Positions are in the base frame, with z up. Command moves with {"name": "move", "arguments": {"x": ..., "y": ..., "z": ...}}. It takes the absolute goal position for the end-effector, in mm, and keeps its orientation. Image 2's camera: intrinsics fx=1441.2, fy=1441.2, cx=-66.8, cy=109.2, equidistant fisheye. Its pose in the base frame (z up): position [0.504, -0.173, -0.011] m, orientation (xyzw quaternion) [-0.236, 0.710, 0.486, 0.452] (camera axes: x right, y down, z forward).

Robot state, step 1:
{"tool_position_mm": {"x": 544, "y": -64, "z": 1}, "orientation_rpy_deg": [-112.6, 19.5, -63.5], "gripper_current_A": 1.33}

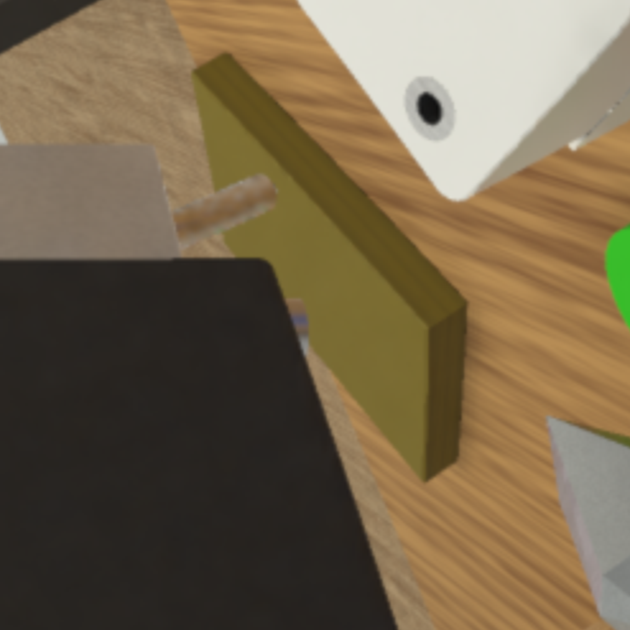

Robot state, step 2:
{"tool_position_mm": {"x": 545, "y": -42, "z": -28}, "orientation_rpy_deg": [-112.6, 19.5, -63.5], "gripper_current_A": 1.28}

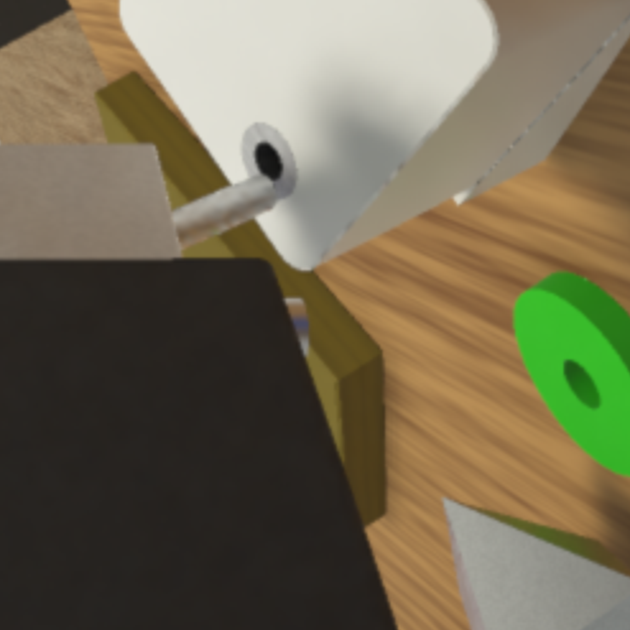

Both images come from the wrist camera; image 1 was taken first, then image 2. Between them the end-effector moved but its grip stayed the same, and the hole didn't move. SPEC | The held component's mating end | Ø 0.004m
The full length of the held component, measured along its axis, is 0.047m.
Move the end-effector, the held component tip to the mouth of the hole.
{"name": "move", "arguments": {"x": 548, "y": -42, "z": -30}}

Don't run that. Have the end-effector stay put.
{"name": "move", "arguments": {"x": 545, "y": -42, "z": -28}}
